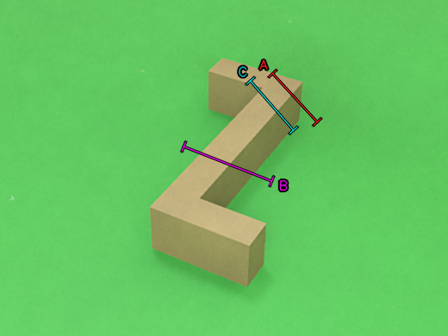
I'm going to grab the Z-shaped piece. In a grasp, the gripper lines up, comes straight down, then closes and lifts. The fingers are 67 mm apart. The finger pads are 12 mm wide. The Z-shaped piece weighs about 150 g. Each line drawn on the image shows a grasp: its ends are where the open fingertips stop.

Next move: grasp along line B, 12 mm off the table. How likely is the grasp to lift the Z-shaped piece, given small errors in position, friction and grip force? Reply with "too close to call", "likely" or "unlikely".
likely
